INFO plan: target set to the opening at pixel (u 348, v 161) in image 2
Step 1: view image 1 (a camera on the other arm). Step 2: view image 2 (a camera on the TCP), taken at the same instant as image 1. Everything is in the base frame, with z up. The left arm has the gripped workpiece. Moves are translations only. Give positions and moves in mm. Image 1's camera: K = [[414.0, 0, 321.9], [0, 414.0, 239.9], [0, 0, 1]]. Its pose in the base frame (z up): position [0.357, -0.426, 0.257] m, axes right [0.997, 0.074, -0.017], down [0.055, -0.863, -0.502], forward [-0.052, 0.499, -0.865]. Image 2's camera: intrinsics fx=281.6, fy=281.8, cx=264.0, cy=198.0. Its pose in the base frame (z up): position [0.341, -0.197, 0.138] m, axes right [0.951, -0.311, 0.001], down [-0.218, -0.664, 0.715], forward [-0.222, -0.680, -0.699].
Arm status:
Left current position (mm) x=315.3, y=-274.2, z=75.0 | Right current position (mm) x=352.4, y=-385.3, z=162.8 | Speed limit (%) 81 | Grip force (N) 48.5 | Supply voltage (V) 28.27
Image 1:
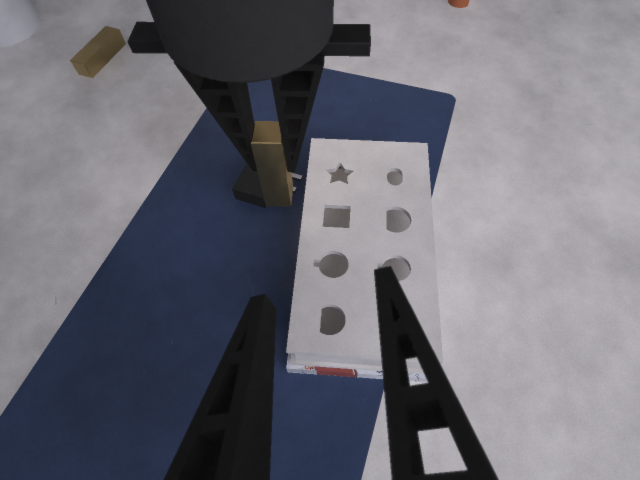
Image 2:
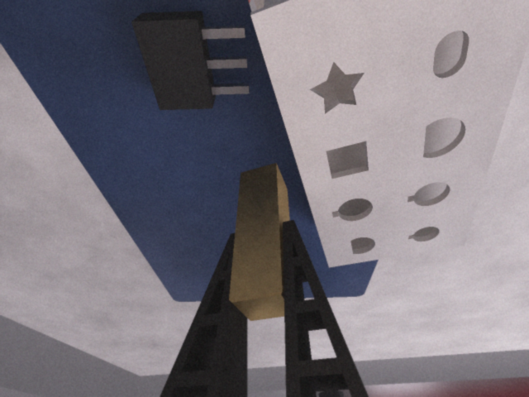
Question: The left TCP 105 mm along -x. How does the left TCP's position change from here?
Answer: x=-105.0, y=0.0, z=0.0
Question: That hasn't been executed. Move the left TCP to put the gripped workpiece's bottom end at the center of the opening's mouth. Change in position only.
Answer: x=36.3, y=-7.3, z=-7.7
